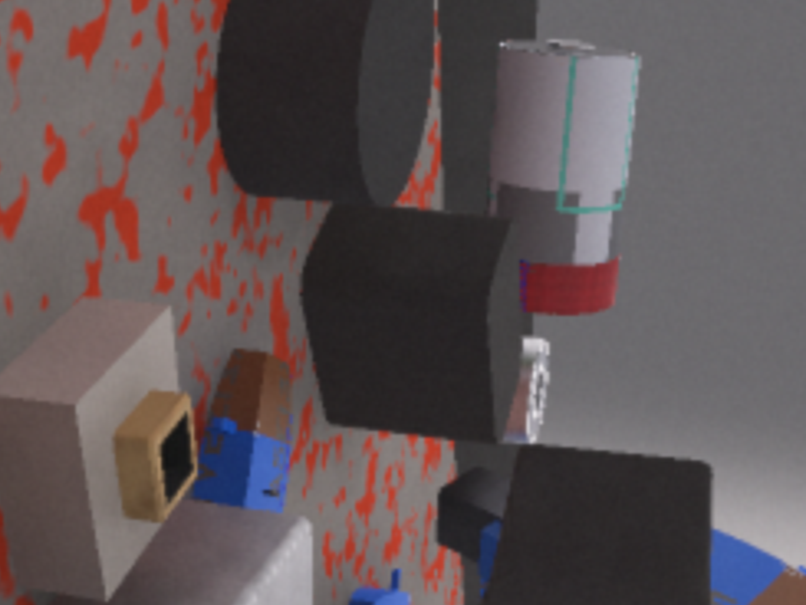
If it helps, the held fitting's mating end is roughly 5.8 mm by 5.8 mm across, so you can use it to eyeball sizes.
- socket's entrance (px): (177, 458)
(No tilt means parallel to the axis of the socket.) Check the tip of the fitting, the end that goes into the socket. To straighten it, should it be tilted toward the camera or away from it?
Toward the camera
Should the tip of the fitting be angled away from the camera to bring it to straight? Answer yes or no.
no
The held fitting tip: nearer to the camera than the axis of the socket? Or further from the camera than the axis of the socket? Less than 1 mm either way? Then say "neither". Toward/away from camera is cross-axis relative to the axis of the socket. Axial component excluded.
further
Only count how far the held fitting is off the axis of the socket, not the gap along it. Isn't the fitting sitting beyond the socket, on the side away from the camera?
Yes
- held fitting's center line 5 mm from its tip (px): (499, 523)
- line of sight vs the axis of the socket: 67°
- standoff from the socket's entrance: 27.0 mm
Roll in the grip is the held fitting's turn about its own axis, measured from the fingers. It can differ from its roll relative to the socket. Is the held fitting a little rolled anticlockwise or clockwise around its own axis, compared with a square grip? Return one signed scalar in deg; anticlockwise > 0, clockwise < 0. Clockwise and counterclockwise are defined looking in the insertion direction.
-7
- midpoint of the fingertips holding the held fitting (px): (608, 542)
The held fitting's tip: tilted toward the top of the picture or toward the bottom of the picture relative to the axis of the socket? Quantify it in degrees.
up, 15°
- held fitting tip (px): (455, 503)
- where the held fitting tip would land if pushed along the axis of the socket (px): (185, 466)
